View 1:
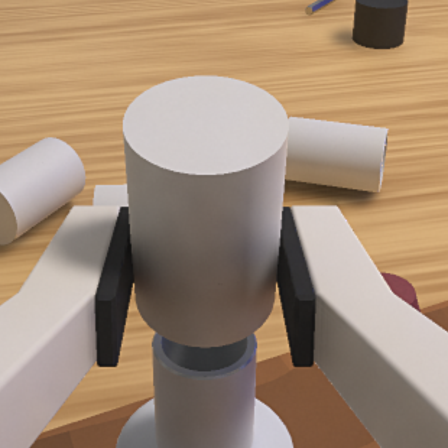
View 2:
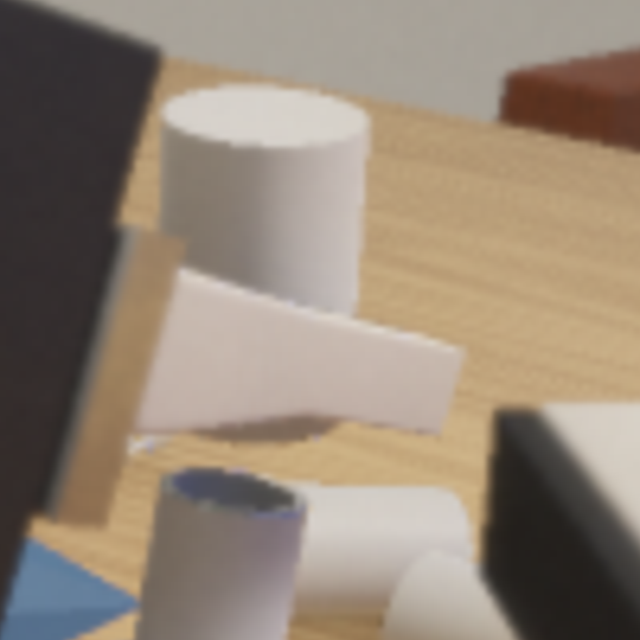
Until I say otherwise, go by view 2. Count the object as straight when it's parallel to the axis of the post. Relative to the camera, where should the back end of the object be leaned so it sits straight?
Away from the camera
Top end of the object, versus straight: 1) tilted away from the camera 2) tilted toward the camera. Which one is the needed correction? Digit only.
1
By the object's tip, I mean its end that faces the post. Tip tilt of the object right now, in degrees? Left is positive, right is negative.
-5°
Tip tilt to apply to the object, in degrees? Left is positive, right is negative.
+5°
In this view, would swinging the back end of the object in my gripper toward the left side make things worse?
Yes
